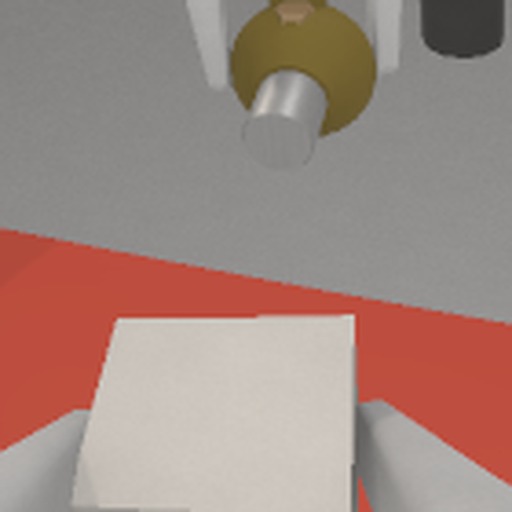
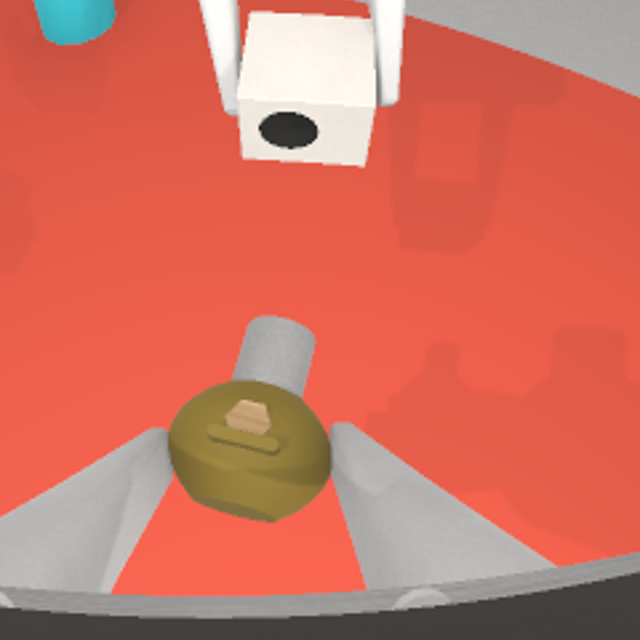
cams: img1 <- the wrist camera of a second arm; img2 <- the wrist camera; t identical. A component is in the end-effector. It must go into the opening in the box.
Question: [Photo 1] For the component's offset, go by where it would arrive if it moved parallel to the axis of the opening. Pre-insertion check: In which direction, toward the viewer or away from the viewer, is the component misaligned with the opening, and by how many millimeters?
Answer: Toward the viewer, 4 mm

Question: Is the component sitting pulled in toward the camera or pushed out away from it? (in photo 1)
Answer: Pulled in toward the camera, 4 mm.

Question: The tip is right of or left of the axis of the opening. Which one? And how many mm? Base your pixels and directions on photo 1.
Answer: 4 mm left

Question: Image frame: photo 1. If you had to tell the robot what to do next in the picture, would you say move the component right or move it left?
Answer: I'd say move it right.

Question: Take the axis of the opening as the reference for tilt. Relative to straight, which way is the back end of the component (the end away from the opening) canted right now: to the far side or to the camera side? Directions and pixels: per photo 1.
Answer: Camera side

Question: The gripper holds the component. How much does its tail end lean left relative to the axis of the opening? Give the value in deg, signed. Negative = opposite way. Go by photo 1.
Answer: -8

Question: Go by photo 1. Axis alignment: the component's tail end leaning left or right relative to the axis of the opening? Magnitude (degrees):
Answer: 8° right
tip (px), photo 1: (276, 143)
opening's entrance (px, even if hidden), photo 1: (271, 372)
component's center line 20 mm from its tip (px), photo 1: (295, 92)
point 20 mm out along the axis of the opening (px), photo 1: (279, 291)
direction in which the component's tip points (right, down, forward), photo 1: [-0.23, 0.67, -0.70]
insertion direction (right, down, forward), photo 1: [-0.09, 0.62, -0.78]
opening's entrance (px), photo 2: (288, 130)
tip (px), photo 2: (282, 332)
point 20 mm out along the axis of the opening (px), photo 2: (283, 187)
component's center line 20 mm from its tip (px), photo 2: (261, 410)
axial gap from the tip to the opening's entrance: 63 mm
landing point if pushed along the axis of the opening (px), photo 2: (299, 122)
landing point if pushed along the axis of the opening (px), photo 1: (250, 355)
